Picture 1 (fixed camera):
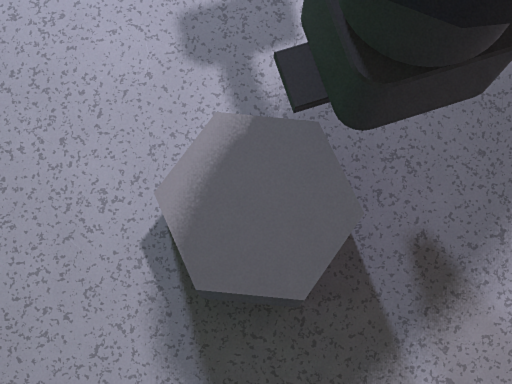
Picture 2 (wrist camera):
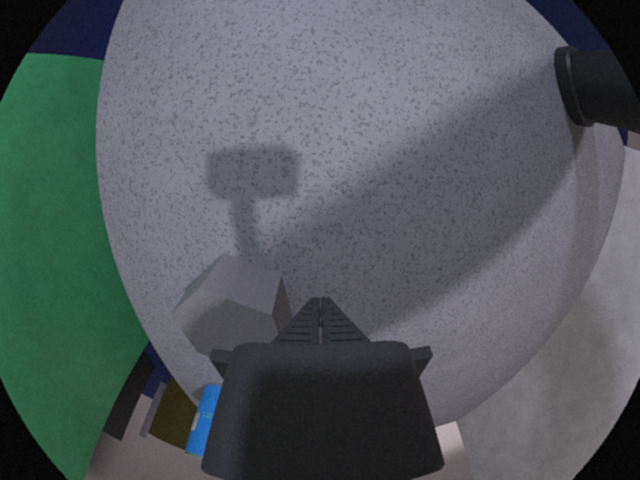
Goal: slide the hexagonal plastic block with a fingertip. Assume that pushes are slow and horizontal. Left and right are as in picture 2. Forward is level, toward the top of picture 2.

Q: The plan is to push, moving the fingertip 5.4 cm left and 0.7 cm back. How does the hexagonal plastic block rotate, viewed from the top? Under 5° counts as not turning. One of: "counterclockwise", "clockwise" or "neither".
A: counterclockwise

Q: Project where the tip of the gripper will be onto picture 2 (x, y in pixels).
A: (233, 306)

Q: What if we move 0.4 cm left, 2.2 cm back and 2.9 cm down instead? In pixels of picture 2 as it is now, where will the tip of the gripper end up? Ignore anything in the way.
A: (314, 296)

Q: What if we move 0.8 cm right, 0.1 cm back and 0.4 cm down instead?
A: (334, 297)
